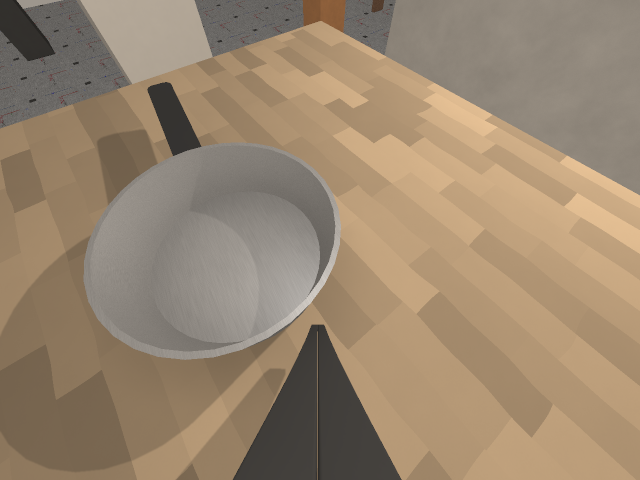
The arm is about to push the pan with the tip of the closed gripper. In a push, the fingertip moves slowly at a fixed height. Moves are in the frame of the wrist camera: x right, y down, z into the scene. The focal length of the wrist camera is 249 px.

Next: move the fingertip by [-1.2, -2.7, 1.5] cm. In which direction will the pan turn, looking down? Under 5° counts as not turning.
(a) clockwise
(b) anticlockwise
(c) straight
b

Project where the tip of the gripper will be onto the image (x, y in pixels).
[300, 279]

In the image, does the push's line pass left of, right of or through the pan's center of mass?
Right of it

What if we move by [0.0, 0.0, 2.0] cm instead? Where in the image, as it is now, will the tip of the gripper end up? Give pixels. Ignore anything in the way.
[318, 317]

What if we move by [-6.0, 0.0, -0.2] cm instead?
[216, 329]

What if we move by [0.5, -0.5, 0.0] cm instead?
[326, 319]

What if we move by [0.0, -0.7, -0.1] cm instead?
[317, 316]
